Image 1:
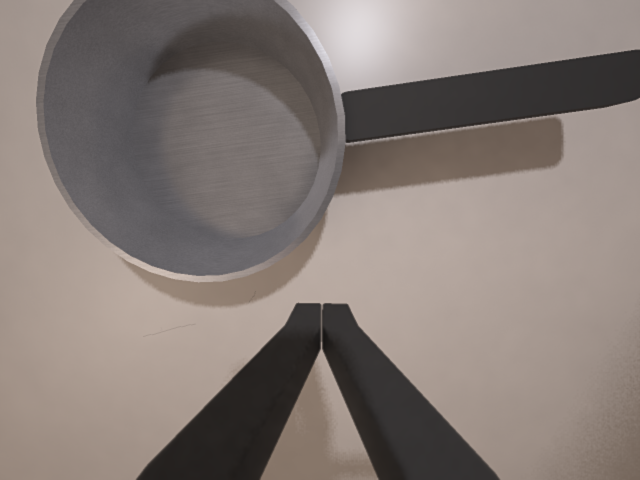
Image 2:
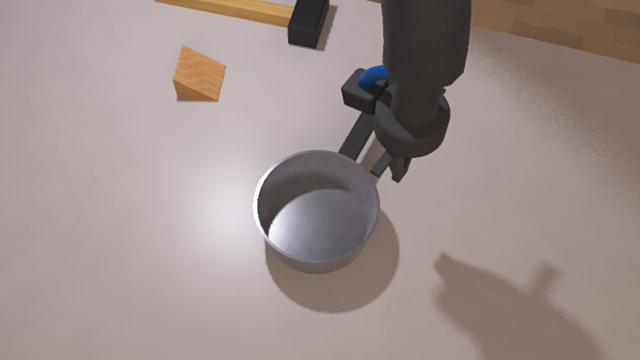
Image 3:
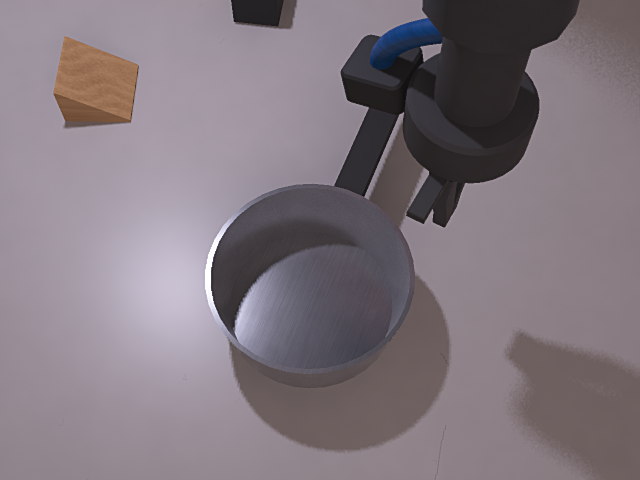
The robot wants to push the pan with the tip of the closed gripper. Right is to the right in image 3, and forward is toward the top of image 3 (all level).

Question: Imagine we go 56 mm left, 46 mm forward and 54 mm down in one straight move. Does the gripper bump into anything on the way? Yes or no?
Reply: Yes
